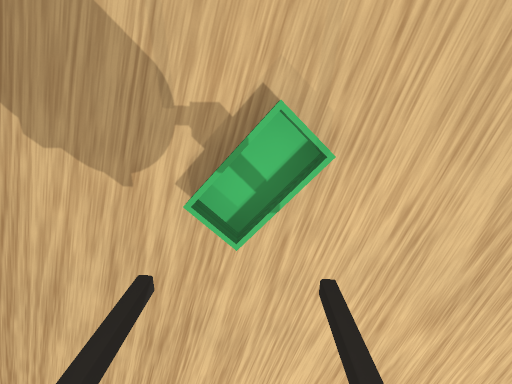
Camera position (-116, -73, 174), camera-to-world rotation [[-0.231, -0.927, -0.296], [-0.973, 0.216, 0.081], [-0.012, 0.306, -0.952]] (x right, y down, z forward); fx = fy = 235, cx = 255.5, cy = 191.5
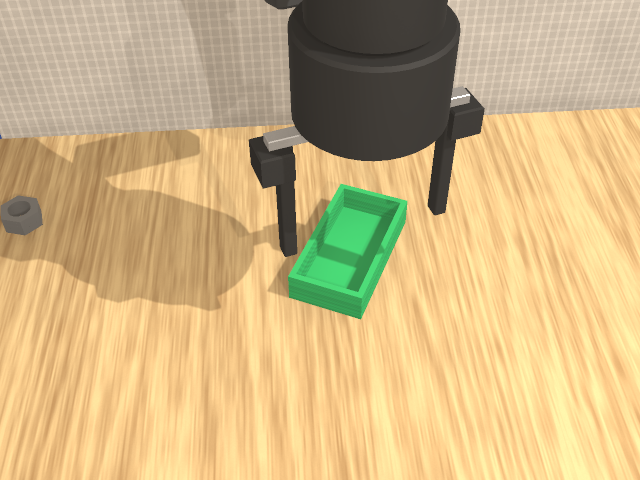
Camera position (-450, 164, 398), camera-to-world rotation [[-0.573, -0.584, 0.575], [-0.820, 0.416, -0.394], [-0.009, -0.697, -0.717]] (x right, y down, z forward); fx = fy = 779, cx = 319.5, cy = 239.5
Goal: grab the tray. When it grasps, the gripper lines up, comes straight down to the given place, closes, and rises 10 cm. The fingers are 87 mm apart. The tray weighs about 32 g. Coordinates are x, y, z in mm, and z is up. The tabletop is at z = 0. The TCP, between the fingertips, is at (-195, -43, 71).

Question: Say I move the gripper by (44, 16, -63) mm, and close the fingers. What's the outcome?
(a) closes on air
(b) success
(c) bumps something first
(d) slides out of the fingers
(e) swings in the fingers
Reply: b

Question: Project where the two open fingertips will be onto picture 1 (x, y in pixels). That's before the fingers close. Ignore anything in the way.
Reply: (148, 180) and (266, 182)

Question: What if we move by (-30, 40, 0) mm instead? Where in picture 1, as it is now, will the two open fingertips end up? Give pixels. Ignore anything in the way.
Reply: (107, 338) and (257, 341)

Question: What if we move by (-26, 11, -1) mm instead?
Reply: (153, 322) and (306, 326)

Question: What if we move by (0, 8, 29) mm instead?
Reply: (104, 335) and (316, 340)

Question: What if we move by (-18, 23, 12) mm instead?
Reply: (115, 335) and (285, 339)
